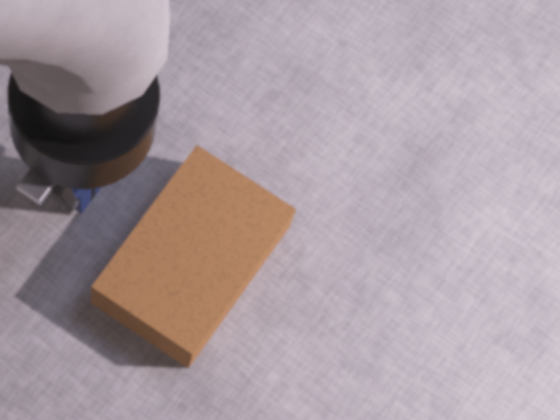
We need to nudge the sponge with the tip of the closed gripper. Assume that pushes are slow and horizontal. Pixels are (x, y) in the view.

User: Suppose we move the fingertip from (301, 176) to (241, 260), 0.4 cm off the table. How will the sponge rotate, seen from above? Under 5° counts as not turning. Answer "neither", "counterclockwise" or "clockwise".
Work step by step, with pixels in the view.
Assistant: In the view, it goes mostly down.
The center of mass is at (192, 256). Projected to the push's height, it's at (191, 262).
The push's line passes right of the center of mass.
Pushing down, right of the center of mass, turns it clockwise.
Answer: clockwise
